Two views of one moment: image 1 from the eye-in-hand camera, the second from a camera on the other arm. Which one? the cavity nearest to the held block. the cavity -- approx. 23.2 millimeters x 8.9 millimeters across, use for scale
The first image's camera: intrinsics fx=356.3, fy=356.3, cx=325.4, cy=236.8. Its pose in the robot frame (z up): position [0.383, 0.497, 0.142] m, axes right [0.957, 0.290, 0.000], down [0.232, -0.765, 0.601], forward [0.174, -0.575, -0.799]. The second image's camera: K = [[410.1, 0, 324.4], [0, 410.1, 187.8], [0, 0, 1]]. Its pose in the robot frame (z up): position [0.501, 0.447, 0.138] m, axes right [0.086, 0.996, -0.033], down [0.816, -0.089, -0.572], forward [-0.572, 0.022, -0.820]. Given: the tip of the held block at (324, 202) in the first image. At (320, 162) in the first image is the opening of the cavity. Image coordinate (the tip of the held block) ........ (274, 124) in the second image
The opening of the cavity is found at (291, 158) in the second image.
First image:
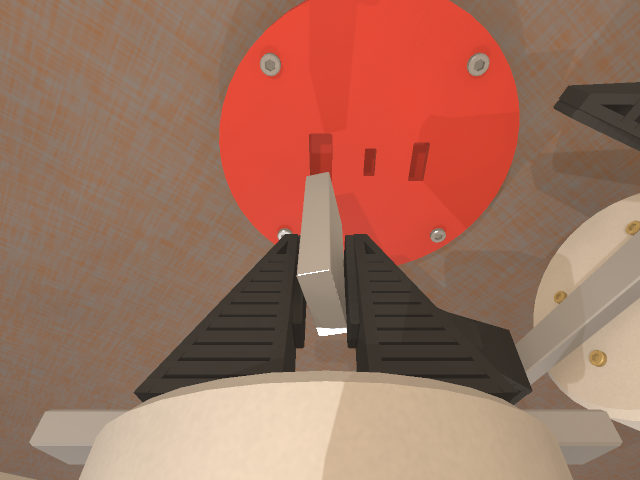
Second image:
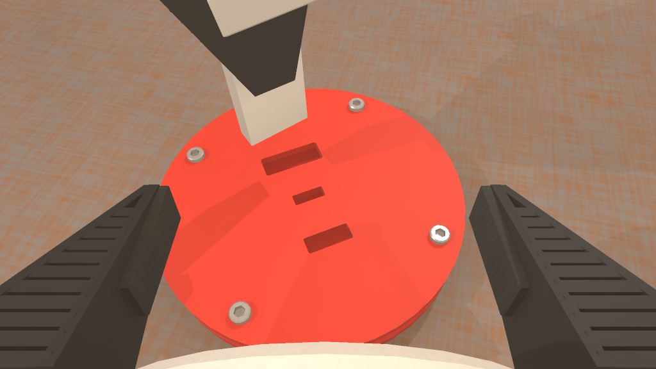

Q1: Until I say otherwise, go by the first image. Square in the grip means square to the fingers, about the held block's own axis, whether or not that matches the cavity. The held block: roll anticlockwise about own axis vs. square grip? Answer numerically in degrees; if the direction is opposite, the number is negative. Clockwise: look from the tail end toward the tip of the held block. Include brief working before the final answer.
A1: Across its tip, its midline runs from (313, 204) to (335, 200)
Square in the fingers, that would run from (313, 202) to (336, 202)
So it's rolled about 13° anticlockwise
Final answer: 13
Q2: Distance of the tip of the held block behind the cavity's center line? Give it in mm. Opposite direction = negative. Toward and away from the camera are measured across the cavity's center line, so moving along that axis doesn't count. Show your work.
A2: The first image: tip at (324, 202), cavity at (320, 162)
The second image: tip at (274, 124), cavity at (291, 158)
Let g be the gap along the axis, d the offset away from the first image's camera, and s the offset to the right in the first image
s ≈ 1.7 mm
In the first image it looks 13.4 mm out along the axis: 0.42 g + 0.91 d - 0.01 s = 13.4
In the second image it looks 12.3 mm out along the axis: 0.64 g - 0.15 d - 0.76 s = 12.3
Solving: g = 22.3 mm, d = 4.5 mm
Final answer: 4.5
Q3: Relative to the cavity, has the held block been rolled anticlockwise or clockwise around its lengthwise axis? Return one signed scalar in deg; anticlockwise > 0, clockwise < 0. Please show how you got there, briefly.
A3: Across its tip, its midline runs from (313, 204) to (335, 200)
Matched to the cavity, that would run from (313, 202) to (336, 202)
So it's rolled about 13° anticlockwise
Final answer: 13
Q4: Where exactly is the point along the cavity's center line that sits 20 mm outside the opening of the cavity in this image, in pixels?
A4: (320, 187)
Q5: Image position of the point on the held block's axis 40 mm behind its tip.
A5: (324, 283)
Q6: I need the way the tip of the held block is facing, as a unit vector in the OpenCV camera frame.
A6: [0.00, -0.60, 0.80]
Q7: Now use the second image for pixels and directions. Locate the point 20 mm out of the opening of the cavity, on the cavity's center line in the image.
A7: (286, 122)
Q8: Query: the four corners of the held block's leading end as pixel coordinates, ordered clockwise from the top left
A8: (241, 132), (296, 104), (308, 117), (252, 146)
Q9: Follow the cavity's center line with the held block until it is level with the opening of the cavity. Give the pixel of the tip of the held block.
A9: (282, 164)
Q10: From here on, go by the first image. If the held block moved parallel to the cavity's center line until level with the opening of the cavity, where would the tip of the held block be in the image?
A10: (324, 172)
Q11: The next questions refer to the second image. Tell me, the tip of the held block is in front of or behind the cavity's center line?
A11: In front
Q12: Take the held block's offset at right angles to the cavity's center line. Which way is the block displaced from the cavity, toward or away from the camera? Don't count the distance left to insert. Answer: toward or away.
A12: toward
